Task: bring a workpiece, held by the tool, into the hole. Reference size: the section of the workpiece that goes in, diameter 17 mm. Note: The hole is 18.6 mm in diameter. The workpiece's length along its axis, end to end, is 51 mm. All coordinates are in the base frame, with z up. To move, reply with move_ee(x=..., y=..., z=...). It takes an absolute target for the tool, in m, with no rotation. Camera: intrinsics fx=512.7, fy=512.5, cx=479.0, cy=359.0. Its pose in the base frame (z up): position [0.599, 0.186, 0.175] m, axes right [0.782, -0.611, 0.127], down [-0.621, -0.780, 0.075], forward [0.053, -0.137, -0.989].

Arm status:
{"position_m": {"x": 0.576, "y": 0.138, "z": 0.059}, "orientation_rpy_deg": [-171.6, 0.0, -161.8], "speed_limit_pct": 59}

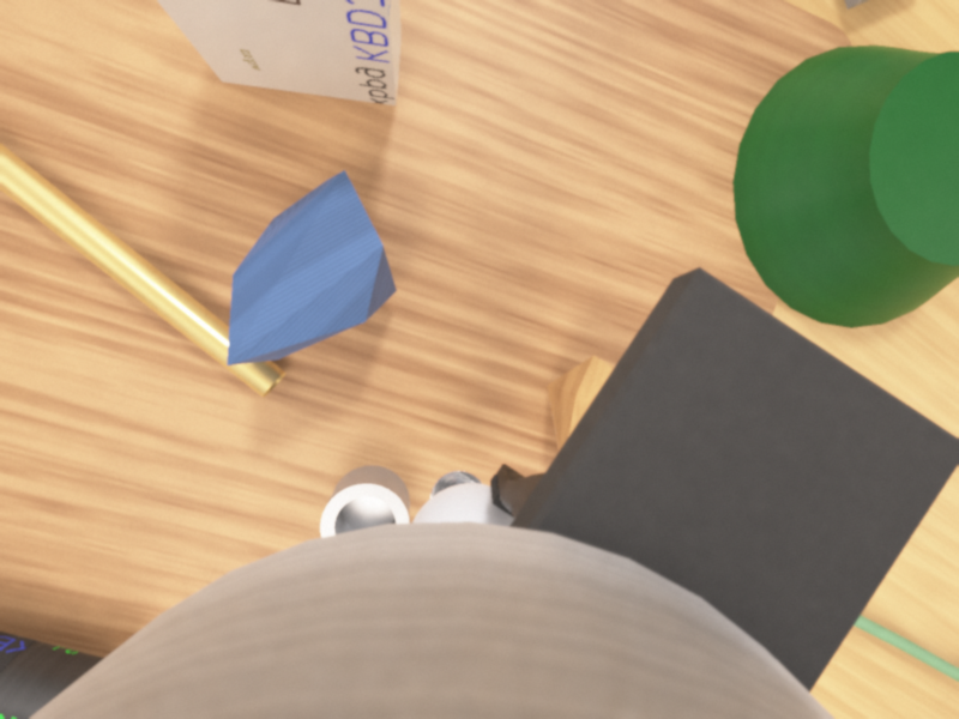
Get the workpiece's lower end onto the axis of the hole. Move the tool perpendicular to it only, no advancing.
move_ee(x=0.548, y=0.147, z=0.059)

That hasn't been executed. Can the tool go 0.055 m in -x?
move_ee(x=0.521, y=0.138, z=0.059)

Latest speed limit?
59%
